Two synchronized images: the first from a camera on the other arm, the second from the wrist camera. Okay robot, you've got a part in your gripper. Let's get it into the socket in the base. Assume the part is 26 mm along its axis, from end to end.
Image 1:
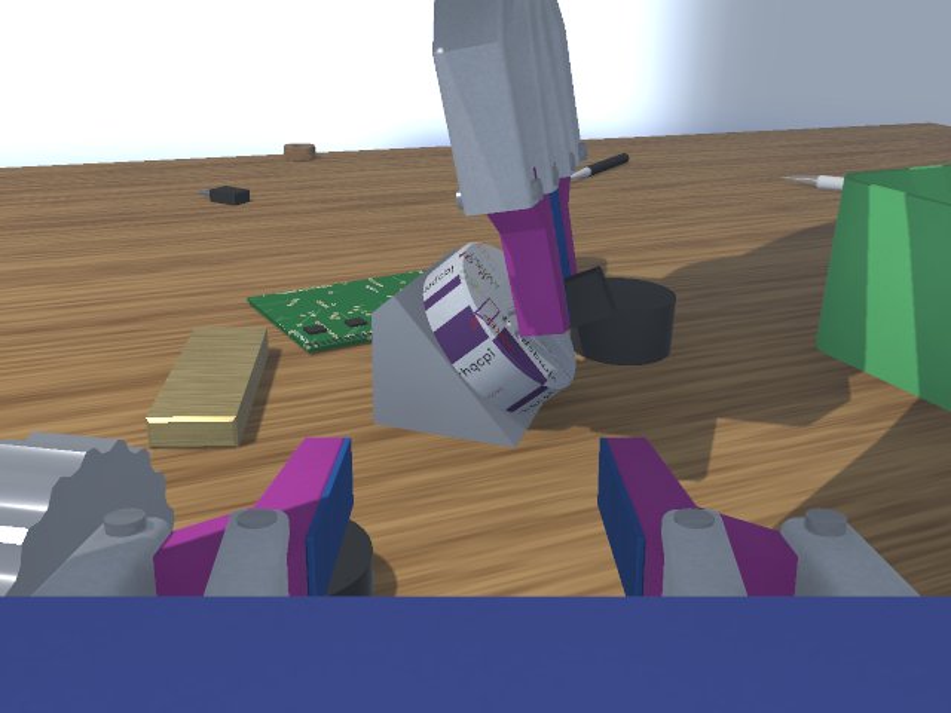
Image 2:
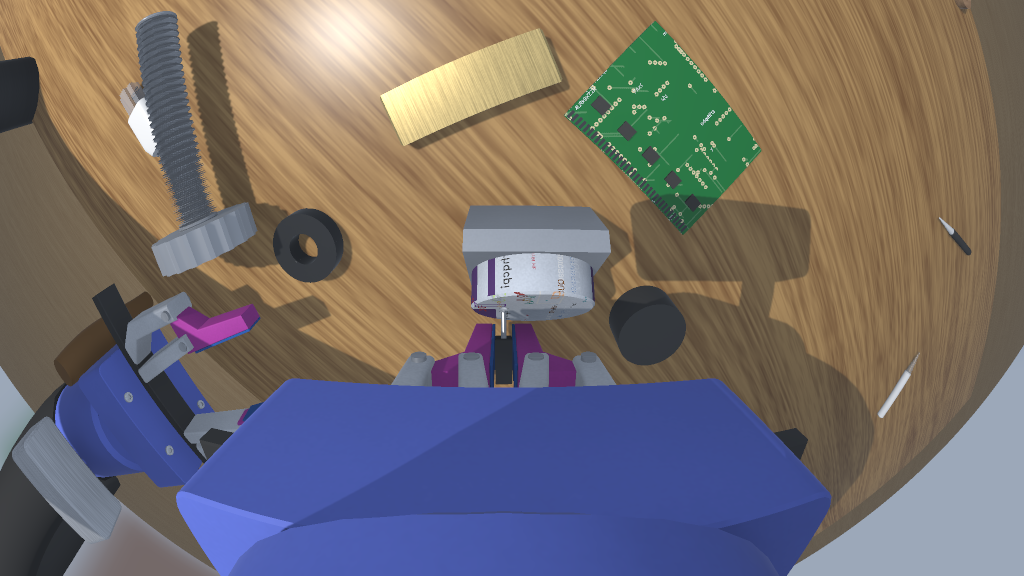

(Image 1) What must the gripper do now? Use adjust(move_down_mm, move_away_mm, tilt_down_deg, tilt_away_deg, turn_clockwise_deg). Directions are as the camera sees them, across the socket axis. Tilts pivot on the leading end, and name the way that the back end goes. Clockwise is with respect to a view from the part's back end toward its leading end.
adjust(1.5, 0.1, -16, -2, 0)
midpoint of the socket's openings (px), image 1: (512, 328)
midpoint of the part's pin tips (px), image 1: (512, 321)
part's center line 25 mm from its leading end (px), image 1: (604, 290)
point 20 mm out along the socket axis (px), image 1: (573, 284)
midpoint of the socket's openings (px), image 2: (503, 310)
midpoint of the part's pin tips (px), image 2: (503, 312)
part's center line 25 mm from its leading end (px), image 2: (503, 379)
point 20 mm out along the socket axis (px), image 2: (503, 364)
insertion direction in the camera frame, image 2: [0.00, -0.96, 0.26]
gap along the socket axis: 1 mm
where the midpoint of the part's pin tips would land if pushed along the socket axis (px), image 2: (503, 309)
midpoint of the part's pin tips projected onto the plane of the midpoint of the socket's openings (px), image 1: (508, 323)
